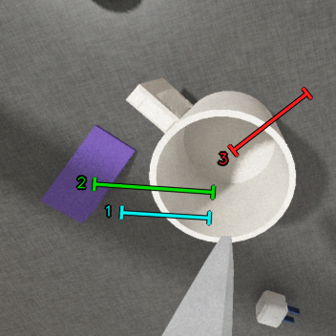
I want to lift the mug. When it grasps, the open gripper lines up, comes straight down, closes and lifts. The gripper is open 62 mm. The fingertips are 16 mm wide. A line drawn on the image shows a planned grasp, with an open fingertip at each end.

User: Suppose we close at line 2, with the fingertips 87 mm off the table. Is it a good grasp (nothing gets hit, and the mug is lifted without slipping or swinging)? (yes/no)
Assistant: no
